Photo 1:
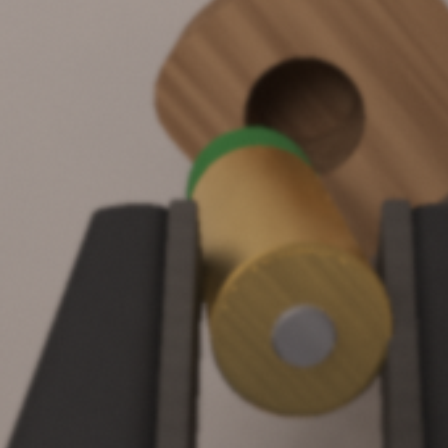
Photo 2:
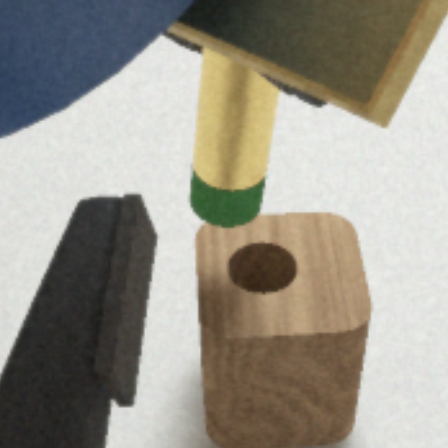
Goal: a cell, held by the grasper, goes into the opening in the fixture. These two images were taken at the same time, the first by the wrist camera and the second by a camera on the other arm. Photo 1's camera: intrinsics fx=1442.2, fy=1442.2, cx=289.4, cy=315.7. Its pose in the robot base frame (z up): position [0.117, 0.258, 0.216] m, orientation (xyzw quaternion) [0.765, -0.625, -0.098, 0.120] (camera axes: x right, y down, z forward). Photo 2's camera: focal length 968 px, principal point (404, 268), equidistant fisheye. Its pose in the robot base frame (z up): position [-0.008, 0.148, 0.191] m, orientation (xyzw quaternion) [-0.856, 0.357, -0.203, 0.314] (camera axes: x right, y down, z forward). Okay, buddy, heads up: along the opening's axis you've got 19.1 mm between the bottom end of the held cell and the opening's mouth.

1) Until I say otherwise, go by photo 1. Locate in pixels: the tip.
(251, 191)
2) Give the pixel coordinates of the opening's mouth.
(304, 118)
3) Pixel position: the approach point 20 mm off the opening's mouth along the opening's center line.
(306, 150)
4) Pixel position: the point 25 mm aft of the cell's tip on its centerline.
(272, 249)
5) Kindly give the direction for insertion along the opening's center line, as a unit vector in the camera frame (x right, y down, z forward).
[0.00, -0.31, 0.95]
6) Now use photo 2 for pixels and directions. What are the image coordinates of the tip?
(225, 202)
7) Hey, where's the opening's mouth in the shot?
(262, 267)
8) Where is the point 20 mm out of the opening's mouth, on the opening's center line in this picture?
(264, 198)
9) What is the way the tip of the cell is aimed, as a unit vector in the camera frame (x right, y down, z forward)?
[-0.21, 0.63, 0.74]
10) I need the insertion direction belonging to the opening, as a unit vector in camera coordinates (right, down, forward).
[-0.12, 0.68, 0.72]
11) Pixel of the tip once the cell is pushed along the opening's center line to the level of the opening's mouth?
(226, 268)
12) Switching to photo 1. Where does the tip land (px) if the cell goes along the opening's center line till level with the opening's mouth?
(255, 156)
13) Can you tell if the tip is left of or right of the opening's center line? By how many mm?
6.0 mm left
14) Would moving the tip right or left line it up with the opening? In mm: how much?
6.0 mm right
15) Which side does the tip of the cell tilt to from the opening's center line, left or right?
left
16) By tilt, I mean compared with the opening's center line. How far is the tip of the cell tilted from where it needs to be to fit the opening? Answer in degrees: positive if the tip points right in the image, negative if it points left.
-6°
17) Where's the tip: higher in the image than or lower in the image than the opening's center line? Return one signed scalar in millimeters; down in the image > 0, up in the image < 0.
4.7
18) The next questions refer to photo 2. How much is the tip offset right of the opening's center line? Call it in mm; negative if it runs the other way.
-7.6
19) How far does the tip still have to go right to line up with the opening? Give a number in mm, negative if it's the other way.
7.6
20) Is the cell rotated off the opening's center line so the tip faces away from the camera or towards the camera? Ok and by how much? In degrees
3° away
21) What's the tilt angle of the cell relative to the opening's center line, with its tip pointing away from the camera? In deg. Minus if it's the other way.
3
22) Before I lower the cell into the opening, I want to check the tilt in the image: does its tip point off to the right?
No
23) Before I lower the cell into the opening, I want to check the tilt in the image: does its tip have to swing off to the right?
Yes
